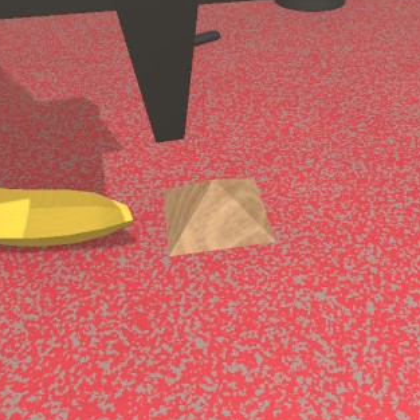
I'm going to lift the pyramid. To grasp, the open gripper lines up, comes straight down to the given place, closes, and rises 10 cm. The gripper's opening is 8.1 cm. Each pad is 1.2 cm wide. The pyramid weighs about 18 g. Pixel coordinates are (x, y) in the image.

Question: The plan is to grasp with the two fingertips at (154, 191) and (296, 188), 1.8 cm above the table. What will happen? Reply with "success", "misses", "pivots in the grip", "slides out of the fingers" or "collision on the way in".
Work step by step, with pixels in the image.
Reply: Way in: clear.
The fingers overlap it by 0.6 cm from their tips.
They meet a corner or a slope.
That's too steep for friction to hold.
Answer: slides out of the fingers
